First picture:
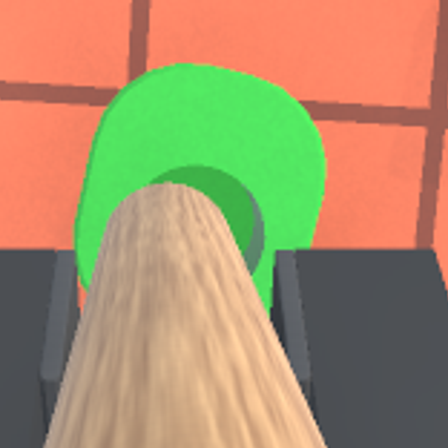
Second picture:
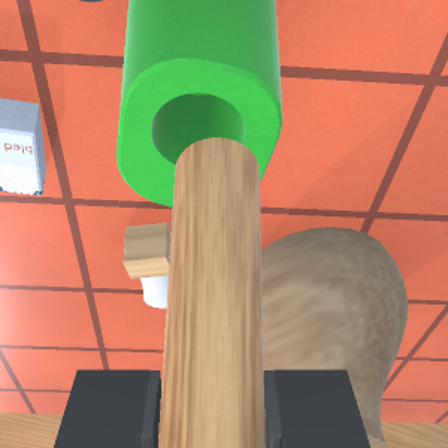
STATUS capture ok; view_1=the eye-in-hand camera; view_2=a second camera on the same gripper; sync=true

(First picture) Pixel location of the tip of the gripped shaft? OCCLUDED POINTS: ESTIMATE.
(166, 246)
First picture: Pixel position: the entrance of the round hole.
(195, 235)
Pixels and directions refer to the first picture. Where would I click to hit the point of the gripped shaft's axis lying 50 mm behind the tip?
(175, 362)
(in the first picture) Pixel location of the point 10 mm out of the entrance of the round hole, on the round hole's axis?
(196, 245)
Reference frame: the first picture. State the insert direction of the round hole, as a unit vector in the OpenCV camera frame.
[0.00, -0.19, 0.98]
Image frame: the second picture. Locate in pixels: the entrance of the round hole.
(198, 134)
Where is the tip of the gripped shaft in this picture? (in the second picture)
(217, 170)
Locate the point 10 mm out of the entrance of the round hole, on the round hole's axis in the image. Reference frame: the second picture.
(198, 177)
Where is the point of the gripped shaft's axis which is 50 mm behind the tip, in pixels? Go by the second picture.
(211, 437)
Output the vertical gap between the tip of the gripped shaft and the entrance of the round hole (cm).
0.86 cm
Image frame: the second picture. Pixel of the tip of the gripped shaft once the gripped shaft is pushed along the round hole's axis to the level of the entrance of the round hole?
(217, 132)
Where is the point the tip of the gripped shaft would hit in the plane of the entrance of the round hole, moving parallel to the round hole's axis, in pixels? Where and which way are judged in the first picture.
(167, 238)
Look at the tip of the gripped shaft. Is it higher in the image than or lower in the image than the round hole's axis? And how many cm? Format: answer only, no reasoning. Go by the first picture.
Lower, 0.03 cm
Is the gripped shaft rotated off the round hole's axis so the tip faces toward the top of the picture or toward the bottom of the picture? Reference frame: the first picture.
Up
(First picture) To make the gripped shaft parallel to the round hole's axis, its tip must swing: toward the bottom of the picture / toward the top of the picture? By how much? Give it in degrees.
Down, 3°
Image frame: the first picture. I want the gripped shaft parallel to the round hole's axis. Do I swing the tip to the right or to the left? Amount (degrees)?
Right, 1°
